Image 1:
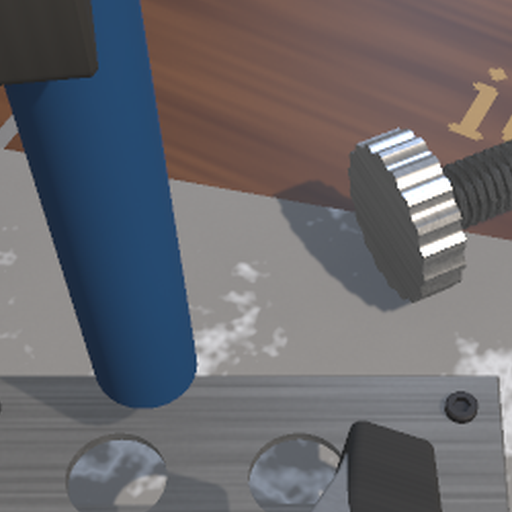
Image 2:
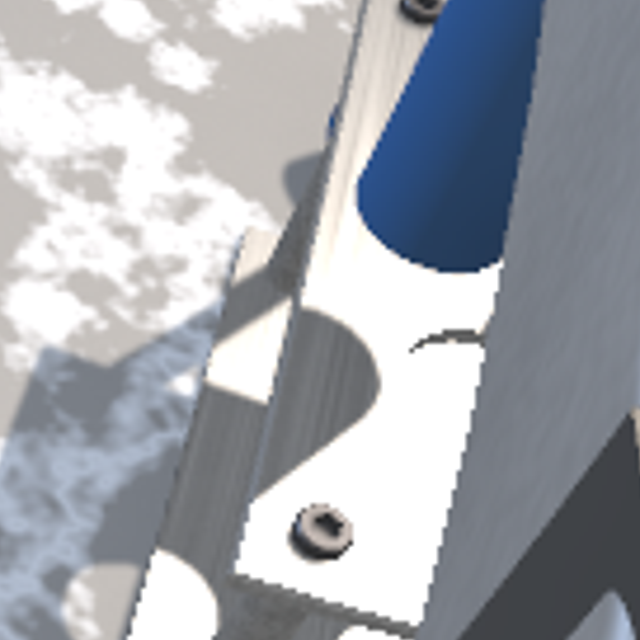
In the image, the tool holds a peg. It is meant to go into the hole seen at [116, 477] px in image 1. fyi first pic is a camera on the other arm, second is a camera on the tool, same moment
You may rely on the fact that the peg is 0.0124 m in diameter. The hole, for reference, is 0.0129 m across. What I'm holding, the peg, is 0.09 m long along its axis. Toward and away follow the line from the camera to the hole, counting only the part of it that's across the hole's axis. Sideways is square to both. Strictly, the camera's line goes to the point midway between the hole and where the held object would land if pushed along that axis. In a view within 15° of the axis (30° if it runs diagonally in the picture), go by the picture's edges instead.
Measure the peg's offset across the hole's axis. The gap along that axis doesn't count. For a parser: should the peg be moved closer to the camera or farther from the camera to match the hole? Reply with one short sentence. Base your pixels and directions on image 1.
It should be moved closer to the camera.
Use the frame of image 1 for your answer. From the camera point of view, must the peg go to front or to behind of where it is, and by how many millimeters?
To front, 6.9 mm
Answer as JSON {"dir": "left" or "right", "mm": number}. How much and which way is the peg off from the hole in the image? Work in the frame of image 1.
{"dir": "right", "mm": 7.7}
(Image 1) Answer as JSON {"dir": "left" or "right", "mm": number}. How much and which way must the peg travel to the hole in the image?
{"dir": "left", "mm": 7.7}
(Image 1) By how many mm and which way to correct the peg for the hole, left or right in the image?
7.7 mm left
